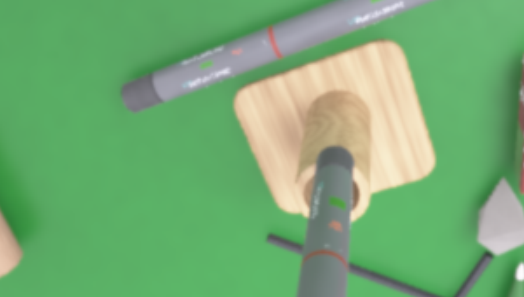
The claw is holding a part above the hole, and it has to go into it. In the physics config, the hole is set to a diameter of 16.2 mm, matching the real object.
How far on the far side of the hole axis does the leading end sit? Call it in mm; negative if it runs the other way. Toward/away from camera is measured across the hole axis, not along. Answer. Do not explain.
-12.9
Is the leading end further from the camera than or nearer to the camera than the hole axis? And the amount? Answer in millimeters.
12.9 mm nearer
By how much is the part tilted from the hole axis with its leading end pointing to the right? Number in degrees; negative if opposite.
0
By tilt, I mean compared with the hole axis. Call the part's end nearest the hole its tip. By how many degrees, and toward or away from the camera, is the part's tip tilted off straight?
3 degrees, away from the camera.
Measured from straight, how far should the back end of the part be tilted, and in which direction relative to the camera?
3°, away from the camera
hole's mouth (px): (331, 195)
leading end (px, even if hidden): (335, 161)
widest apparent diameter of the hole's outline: 57 px
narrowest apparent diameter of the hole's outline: 49 px
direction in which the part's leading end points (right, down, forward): [0.13, -0.57, 0.82]
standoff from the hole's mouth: 3.9 mm
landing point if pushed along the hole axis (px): (336, 154)
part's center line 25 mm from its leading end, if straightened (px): (330, 211)
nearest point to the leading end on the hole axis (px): (331, 202)
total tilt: 3°
